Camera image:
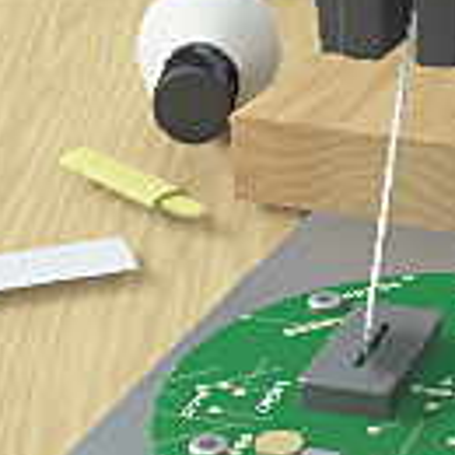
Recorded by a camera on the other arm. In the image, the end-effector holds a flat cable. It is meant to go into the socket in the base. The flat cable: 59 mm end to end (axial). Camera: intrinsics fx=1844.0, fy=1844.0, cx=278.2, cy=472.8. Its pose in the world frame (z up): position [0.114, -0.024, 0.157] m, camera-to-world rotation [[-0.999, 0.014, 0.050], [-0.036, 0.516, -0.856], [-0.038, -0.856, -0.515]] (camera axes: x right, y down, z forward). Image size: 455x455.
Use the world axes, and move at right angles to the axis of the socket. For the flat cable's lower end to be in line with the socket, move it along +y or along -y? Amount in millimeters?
2.1 mm -y
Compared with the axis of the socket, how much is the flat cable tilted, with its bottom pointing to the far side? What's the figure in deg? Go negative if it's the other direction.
-3.4
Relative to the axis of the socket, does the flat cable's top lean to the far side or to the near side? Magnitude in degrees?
3.4 degrees to the far side
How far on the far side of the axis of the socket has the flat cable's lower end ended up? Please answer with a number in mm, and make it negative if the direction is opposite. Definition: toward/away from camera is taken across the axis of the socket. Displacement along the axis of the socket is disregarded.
-2.1
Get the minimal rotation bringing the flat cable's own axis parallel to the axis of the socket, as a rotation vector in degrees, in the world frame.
[-3, 8, 0]
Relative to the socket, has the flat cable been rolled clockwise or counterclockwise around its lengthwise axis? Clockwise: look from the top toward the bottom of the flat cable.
Counterclockwise
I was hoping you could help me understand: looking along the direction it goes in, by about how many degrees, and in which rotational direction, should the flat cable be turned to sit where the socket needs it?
17.9° clockwise
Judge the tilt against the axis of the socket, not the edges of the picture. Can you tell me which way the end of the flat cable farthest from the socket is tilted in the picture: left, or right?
Right
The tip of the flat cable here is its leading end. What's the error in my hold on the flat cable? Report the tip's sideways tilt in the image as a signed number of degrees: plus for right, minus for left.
-8.1°
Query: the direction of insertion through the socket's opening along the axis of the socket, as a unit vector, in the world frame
[0.00, 0.00, -1.00]
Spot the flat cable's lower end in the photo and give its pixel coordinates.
x=366, y=345
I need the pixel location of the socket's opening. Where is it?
x=373, y=343
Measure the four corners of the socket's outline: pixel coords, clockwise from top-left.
x=385, y=321, x=391, y=322, x=360, y=366, x=353, y=365
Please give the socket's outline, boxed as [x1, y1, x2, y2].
[353, 321, 391, 366]
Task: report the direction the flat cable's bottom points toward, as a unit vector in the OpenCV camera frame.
[-0.11, 0.88, 0.47]
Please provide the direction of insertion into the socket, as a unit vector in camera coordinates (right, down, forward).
[0.04, 0.86, 0.51]
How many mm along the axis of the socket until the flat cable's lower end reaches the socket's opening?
0.7 mm
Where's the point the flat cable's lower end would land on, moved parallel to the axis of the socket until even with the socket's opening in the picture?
x=366, y=349
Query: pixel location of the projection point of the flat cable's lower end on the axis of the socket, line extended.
x=373, y=339
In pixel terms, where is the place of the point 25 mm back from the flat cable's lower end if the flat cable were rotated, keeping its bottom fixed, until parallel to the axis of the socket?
x=363, y=195
